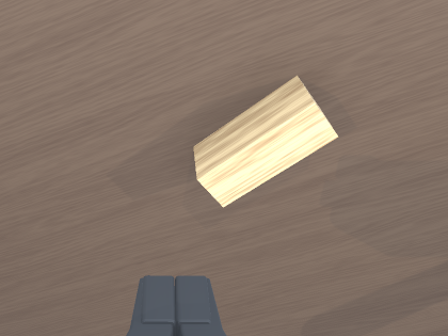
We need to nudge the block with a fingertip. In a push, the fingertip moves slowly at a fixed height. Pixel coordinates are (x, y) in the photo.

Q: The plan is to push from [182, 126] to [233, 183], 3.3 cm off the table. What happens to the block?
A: It slides, and turns counterclockwise by about 40° (seen from above).
